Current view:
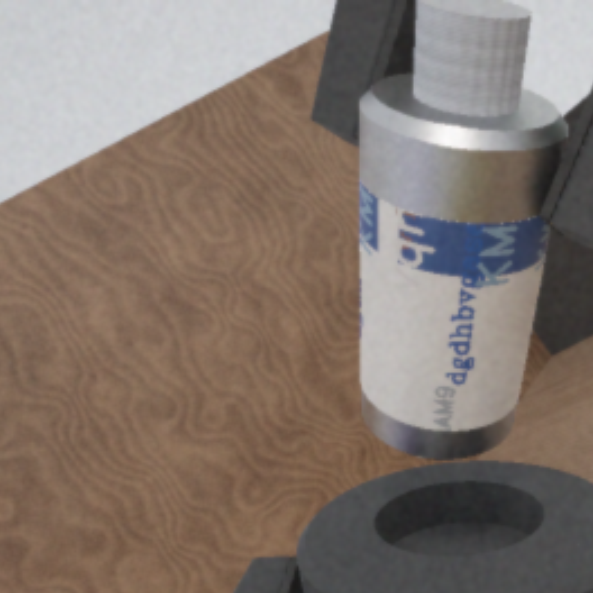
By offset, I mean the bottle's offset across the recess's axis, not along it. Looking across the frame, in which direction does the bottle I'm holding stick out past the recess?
To the left.

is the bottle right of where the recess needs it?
no

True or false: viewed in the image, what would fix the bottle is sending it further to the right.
True

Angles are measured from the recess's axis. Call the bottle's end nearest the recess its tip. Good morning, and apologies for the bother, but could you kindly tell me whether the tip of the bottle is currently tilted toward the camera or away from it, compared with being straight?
Away

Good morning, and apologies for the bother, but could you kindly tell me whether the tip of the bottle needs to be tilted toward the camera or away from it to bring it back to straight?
Toward

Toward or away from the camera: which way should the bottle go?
Toward the camera

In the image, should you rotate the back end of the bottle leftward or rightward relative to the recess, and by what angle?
Leftward, 8°

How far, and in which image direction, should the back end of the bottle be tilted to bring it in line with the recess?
8° to the left

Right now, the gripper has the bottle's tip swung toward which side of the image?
Left
